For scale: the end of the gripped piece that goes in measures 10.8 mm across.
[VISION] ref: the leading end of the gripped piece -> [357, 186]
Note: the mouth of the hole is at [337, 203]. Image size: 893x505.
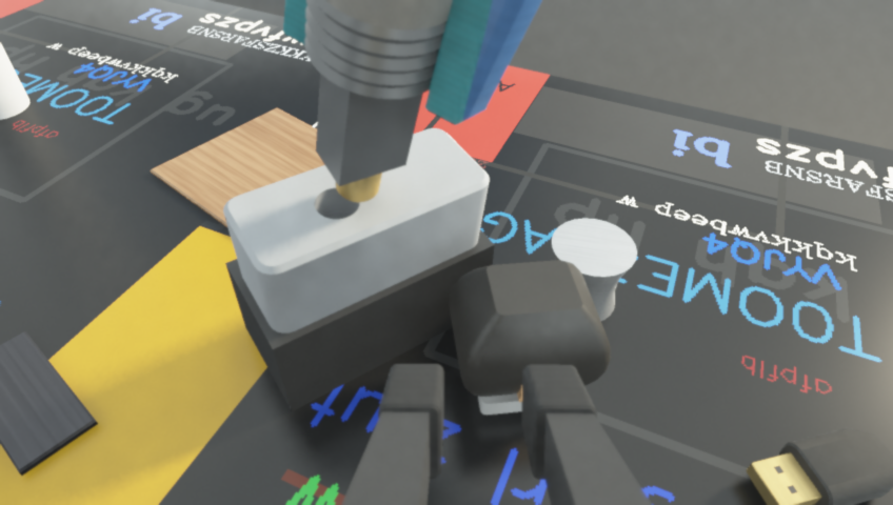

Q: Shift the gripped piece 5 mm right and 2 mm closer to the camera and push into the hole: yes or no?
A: No. That move goes the wrong way. Swing the gripped piece's back end 7 degrees left and 6 degrees farther from the camera, pivoting on its tip. Shift the gripped piece 5 mm left and 2 mm closer to the camera. Then slide it straight in.

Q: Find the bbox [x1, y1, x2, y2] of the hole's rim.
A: [314, 187, 359, 219]

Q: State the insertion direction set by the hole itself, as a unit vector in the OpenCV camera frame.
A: [-0.08, 0.64, 0.76]

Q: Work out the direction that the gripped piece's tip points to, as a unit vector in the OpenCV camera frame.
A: [-0.22, 0.57, 0.80]

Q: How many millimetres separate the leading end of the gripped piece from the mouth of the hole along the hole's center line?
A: 4 mm

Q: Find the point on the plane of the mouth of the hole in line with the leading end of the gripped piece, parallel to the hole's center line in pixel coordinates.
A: [357, 197]
